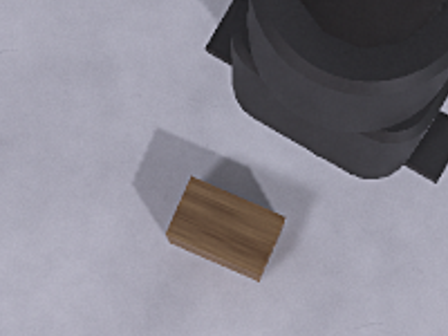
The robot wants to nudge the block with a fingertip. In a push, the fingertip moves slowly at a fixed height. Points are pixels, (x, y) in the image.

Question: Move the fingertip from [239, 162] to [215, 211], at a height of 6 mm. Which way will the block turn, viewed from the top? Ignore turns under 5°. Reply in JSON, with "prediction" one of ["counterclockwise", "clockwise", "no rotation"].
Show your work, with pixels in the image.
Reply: In the image, it goes mostly down.
The center of mass is at [226, 230].
The push's line passes left of the center of mass.
Pushing down, left of the center of mass, turns it counterclockwise.
Answer: {"prediction": "counterclockwise"}
